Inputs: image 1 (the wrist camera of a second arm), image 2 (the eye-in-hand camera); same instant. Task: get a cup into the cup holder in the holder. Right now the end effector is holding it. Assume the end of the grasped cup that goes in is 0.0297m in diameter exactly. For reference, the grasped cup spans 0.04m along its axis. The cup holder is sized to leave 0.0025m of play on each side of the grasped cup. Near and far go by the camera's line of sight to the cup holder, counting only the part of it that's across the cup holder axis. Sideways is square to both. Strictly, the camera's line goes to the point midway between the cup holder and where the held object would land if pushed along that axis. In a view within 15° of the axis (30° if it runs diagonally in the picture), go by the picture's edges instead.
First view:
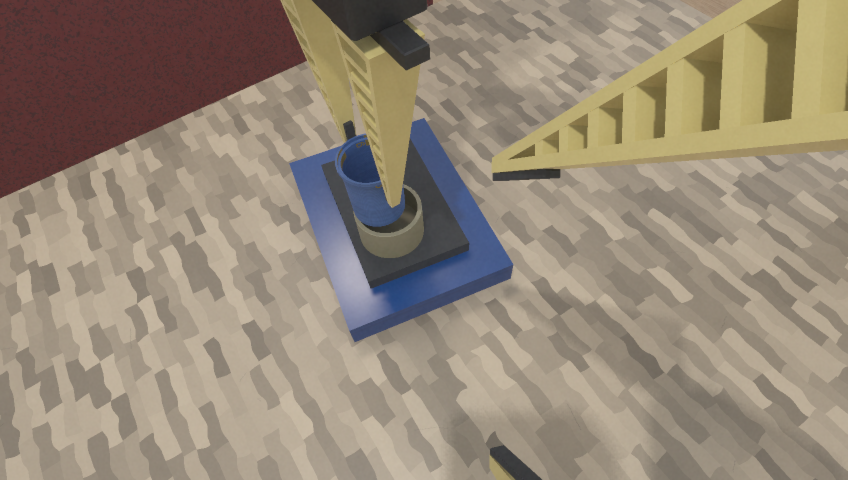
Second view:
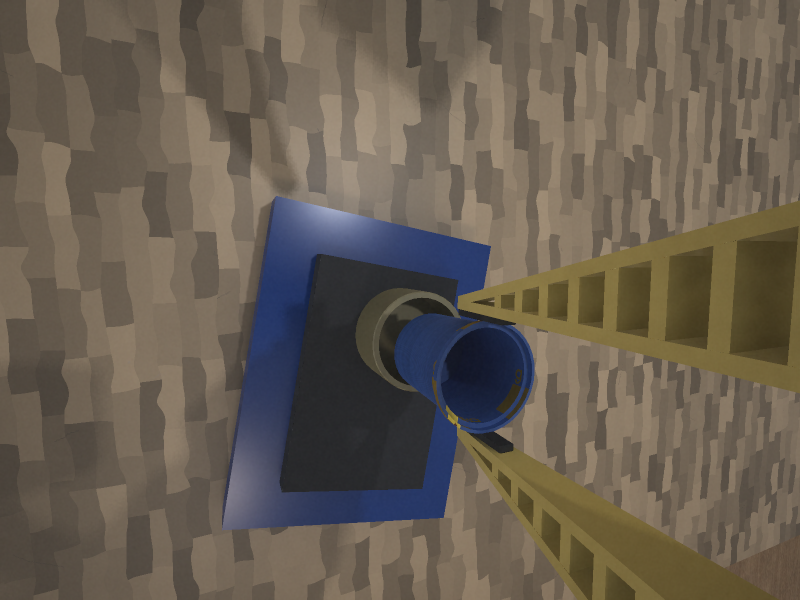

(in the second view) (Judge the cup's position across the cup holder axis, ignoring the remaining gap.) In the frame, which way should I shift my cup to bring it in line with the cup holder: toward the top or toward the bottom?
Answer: top

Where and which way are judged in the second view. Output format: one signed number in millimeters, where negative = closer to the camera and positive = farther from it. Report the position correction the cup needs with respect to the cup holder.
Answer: -4.4

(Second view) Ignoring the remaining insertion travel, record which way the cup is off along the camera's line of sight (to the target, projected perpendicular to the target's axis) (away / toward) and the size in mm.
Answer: Away, 4.4 mm
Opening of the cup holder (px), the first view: (387, 208)
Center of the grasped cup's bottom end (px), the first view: (379, 205)
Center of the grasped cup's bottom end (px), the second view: (429, 351)
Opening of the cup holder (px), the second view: (421, 342)
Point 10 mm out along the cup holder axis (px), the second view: (432, 346)
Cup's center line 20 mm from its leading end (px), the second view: (455, 362)
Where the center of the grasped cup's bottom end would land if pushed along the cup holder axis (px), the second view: (428, 350)
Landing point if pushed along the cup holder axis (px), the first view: (379, 206)
